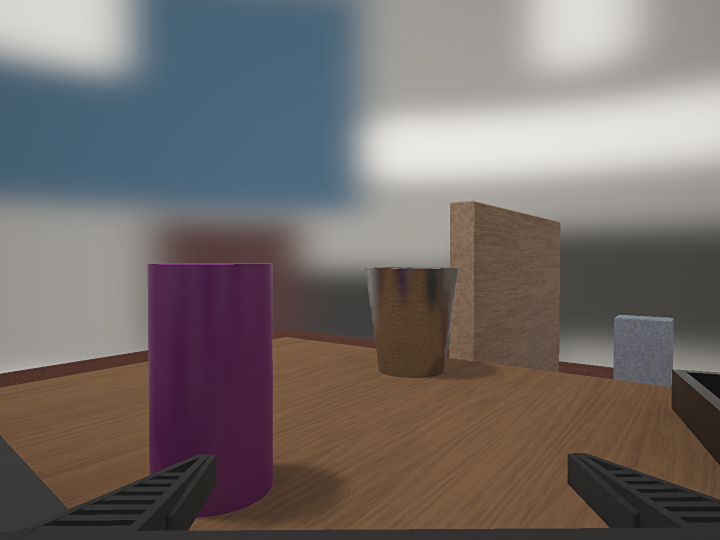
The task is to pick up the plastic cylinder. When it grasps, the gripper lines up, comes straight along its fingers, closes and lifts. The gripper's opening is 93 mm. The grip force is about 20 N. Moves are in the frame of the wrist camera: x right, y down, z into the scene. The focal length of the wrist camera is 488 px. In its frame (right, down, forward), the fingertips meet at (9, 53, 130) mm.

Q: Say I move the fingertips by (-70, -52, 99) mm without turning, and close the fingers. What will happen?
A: It's held firmly, and lifts cleanly.

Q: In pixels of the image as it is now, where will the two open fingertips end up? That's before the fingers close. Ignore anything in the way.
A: (129, 271) and (329, 271)
